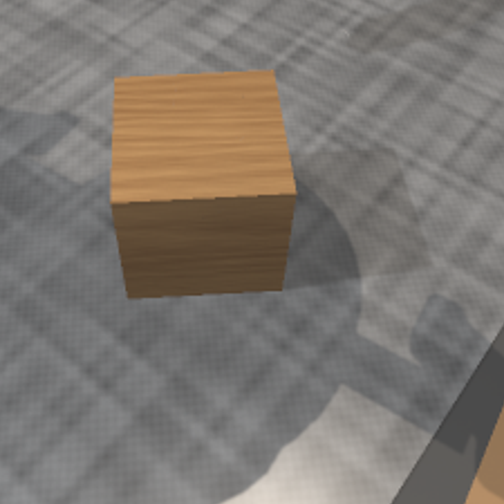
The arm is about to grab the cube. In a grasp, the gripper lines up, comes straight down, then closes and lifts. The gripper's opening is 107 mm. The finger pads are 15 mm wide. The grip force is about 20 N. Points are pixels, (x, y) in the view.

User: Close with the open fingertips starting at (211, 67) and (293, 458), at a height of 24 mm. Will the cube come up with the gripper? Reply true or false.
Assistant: true
